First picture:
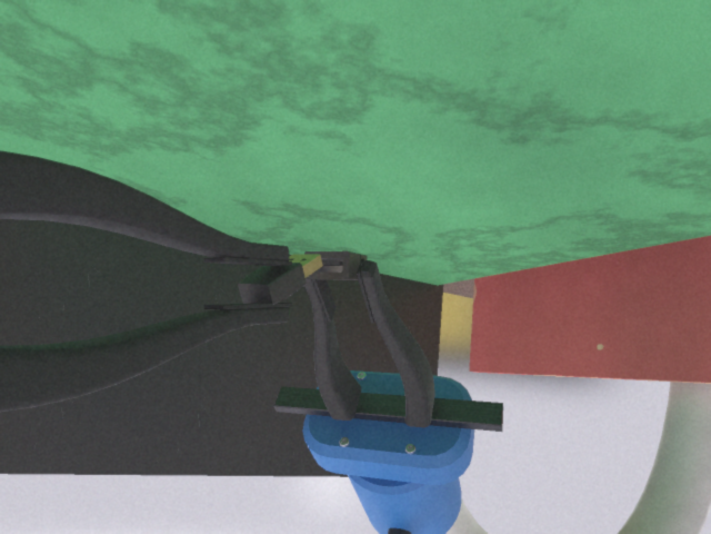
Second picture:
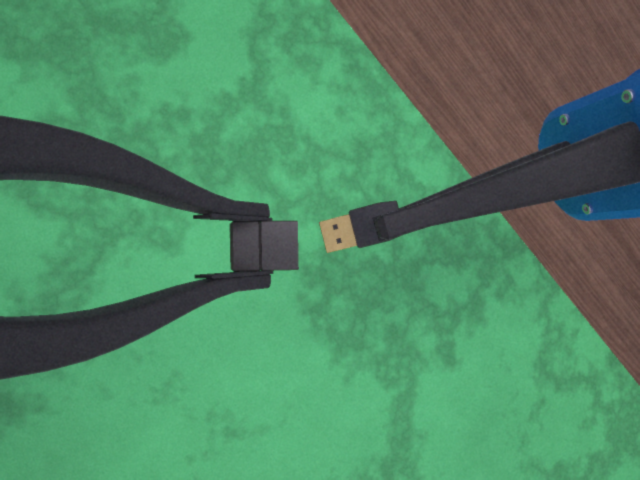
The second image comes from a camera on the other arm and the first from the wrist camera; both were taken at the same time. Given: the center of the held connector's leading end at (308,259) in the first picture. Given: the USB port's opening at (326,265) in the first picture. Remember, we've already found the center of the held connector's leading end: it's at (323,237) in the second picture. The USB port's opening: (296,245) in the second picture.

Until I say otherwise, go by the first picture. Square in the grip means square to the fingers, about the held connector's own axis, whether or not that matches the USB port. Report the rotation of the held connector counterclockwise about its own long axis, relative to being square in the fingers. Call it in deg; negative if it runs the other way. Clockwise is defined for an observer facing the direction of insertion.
-3.1
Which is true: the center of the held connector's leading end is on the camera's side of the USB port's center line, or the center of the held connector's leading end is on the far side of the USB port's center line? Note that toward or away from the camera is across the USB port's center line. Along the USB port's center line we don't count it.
Far side
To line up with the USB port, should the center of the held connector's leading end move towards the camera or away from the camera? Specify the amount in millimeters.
Towards, 3.0 mm
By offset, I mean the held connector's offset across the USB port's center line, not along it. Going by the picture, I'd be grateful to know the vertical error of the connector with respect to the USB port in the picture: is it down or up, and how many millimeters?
Up, 1.1 mm
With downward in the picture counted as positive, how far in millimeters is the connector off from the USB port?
-1.1 mm
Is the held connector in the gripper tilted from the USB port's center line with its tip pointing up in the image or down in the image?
Up
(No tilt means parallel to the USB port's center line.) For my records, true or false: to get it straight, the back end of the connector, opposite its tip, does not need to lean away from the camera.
True
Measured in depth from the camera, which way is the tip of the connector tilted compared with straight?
Toward the camera
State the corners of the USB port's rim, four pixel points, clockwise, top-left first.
(310,258), (342,258), (342,272), (310,272)
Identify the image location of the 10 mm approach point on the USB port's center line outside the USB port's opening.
(316,264)
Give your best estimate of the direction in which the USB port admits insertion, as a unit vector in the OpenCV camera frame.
[0.30, 0.02, 0.95]
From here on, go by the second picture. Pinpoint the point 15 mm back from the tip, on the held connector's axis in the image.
(362,227)
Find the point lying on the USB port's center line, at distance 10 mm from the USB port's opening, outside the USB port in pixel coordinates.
(322,244)
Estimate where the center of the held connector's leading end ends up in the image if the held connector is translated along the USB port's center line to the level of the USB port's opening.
(295,237)
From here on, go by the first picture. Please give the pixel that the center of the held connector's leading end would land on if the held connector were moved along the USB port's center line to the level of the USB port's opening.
(319,261)
